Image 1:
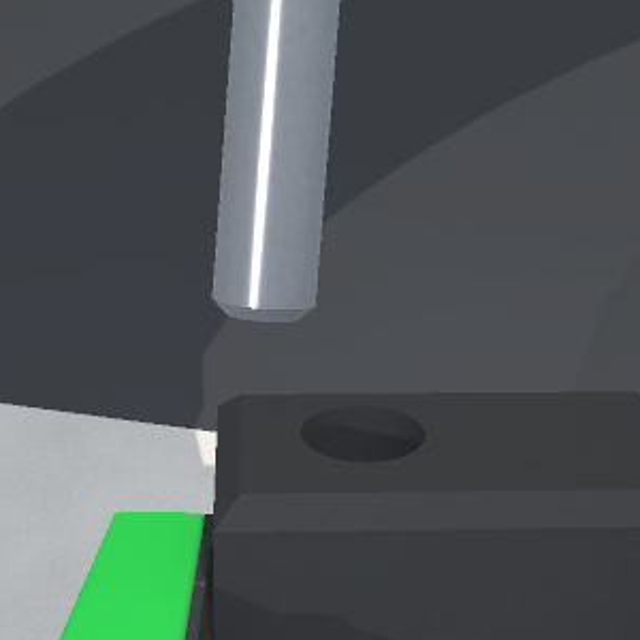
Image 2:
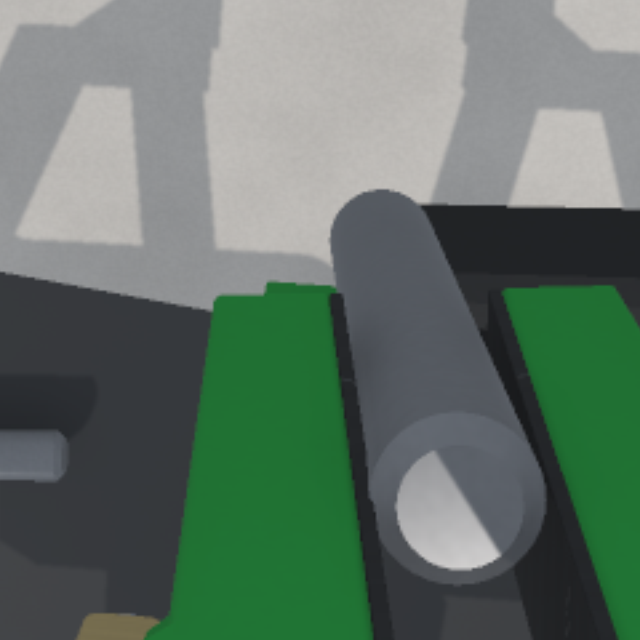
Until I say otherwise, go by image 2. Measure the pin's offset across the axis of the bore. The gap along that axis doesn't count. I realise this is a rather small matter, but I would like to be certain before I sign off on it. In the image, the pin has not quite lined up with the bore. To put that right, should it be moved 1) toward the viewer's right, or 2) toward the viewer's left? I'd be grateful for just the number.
1
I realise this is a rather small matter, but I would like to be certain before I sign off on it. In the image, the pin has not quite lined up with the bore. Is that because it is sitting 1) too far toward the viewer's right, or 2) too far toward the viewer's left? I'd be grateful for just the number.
2
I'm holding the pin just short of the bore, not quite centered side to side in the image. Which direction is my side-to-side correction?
Rightward.
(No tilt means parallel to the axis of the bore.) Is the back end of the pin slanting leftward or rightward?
It slants rightward.
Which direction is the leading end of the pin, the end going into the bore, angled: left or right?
left
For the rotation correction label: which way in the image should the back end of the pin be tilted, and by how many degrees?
Left, 5°
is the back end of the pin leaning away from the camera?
no
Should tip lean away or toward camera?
toward
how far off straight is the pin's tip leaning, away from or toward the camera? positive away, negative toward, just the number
+13°
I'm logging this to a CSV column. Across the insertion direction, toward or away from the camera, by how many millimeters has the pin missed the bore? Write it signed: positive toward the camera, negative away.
14.1
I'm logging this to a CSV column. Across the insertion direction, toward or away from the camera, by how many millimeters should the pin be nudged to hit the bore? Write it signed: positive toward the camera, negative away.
-14.1
